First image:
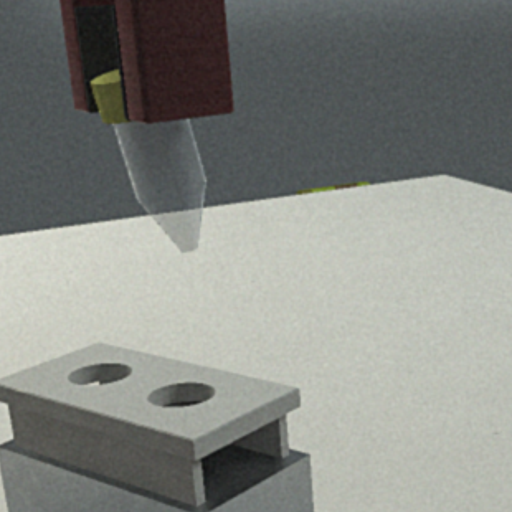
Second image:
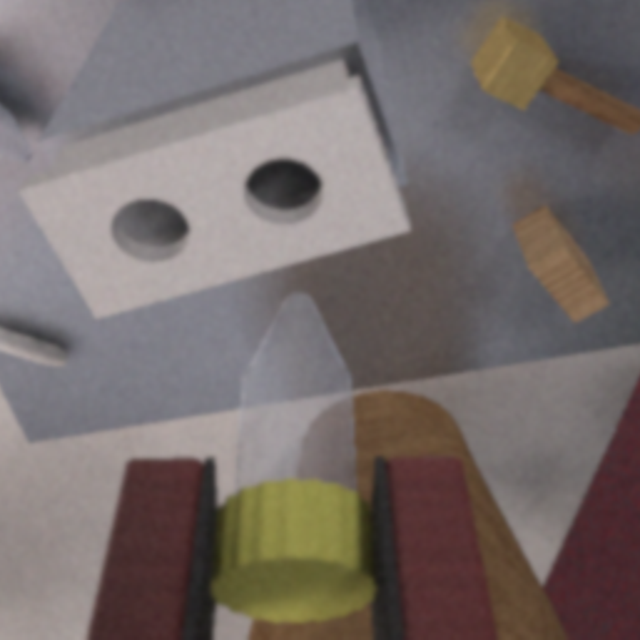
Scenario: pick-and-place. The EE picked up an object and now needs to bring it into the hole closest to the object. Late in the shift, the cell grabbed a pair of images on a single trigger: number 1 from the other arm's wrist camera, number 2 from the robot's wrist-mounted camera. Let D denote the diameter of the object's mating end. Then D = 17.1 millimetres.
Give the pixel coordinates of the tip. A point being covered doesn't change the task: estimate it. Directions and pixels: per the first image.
[189, 249]

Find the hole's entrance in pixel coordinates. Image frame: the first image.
[181, 394]

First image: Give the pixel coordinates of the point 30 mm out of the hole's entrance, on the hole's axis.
[168, 282]

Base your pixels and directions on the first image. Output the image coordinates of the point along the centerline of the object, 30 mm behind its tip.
[153, 129]

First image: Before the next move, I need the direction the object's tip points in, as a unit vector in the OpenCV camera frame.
[0.22, 0.87, 0.45]

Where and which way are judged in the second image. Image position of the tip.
[298, 299]

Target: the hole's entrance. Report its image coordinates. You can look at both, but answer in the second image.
[283, 192]

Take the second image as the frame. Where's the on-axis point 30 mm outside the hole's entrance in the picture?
[280, 288]

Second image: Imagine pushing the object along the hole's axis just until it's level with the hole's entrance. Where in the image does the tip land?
[299, 173]

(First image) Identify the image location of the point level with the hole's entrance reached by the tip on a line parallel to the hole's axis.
[204, 393]

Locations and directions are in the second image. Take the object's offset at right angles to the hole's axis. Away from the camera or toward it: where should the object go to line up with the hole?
Away from it

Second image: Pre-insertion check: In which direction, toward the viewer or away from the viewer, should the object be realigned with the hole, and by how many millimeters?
Away from the viewer, 5.0 mm

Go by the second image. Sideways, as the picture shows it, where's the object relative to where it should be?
Too far right

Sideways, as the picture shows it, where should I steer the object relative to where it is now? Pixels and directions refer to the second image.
Further left

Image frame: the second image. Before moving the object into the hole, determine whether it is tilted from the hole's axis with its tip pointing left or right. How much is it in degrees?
0°

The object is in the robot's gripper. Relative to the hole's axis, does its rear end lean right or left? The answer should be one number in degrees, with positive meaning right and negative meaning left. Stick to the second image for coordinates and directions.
0

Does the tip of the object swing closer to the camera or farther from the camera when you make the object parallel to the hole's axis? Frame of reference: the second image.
Farther

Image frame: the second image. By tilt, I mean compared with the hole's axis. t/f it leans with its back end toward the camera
false

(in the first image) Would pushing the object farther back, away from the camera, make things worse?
No

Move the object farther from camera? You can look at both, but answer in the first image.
Yes
